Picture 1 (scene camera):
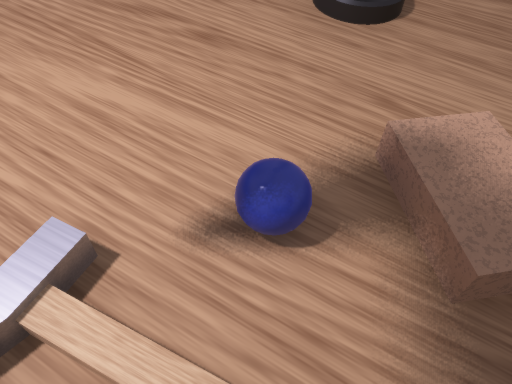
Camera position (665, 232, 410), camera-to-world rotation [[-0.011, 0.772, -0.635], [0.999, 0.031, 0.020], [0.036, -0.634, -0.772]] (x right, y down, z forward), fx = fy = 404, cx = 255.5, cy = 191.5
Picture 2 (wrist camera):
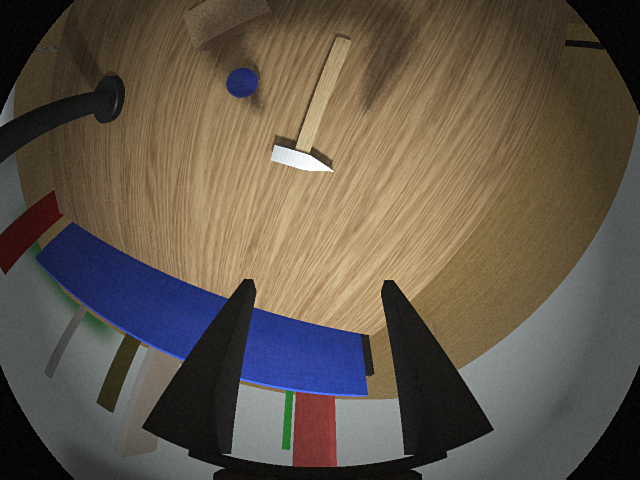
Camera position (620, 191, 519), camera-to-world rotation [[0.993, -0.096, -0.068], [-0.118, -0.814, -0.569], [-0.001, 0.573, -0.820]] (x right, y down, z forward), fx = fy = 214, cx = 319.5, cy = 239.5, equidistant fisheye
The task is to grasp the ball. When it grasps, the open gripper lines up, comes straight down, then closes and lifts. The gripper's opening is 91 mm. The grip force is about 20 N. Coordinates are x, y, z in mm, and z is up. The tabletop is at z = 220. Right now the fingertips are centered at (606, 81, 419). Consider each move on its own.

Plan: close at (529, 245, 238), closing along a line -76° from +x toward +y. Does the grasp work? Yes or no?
Yes

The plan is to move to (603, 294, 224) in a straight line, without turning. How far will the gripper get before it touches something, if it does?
About 272 mm

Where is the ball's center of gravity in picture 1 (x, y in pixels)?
(273, 196)
